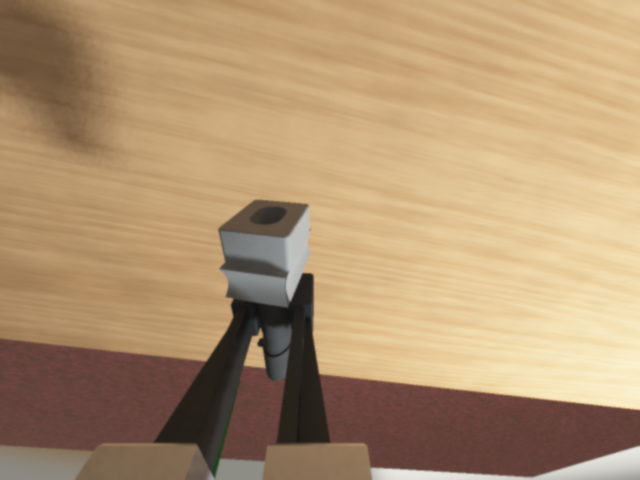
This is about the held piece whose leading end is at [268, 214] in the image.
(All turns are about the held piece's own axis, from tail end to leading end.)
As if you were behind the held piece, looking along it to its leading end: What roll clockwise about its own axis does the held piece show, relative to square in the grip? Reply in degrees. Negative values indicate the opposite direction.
-11
